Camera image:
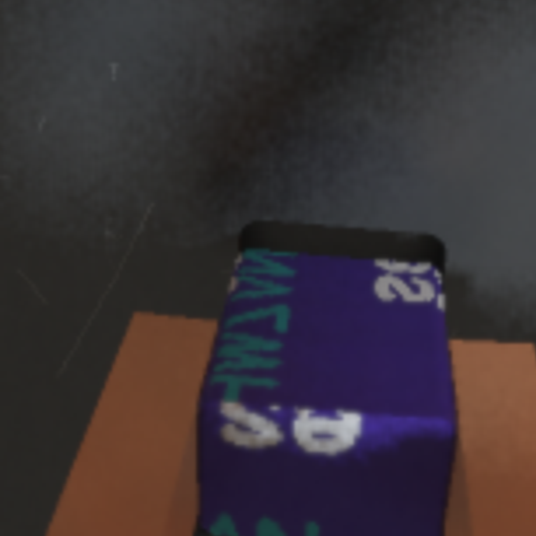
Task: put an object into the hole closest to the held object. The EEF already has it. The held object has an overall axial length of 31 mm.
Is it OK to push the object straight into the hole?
Yes. It's lined up and straight, so guide it straight in.
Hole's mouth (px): [339, 292]
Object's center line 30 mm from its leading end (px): [323, 479]
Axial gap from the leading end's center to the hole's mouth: 6 mm
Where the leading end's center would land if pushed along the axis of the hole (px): [336, 291]
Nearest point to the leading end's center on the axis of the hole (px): [337, 318]
